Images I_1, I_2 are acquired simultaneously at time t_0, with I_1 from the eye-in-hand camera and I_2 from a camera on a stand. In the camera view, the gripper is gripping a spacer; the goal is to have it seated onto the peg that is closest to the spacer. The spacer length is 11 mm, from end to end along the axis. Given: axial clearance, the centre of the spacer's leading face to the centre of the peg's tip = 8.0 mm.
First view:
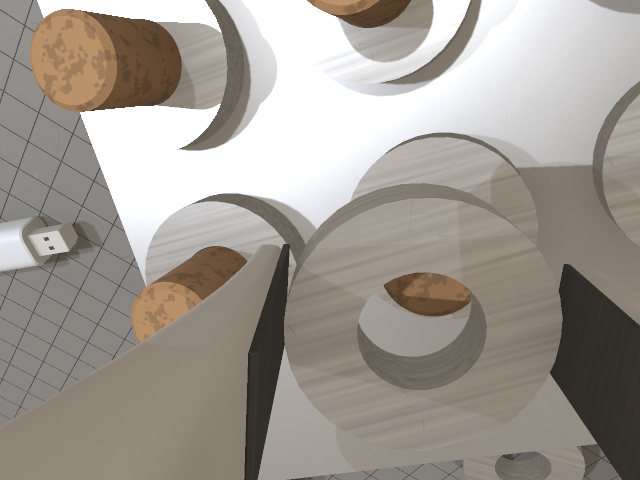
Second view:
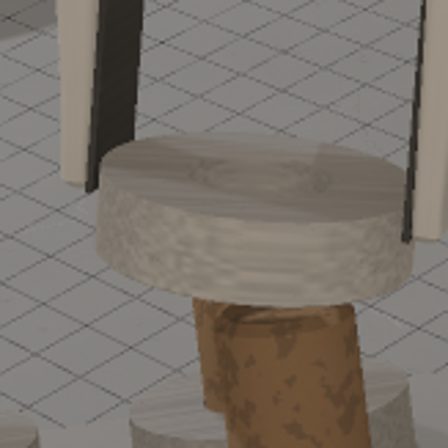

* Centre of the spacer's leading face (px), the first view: (413, 304)
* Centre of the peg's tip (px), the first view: (430, 270)
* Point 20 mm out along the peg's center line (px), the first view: (421, 312)
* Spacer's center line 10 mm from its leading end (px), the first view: (420, 330)
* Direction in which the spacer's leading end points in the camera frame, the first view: [0.03, -0.29, 0.96]
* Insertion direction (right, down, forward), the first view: [0.24, -0.27, 0.93]
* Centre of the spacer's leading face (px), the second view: (253, 256)
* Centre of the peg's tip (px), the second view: (282, 306)
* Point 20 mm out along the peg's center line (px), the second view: (264, 159)
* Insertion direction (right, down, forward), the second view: [0.12, 0.99, 0.06]
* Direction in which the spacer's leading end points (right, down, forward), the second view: [-0.08, 0.99, 0.12]
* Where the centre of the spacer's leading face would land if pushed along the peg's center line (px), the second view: (260, 315)
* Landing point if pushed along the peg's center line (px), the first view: (417, 288)
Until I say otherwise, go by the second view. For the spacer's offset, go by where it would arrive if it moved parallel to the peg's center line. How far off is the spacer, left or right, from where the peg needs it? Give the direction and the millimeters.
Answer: 3.0 mm left
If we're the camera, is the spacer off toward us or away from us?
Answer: toward us
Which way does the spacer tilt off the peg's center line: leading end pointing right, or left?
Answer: Left
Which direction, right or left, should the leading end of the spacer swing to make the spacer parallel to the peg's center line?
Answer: Right
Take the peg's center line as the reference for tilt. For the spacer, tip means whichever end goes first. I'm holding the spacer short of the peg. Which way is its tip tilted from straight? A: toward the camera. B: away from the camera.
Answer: B
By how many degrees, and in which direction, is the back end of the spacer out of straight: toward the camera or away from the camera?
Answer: 4°, toward the camera
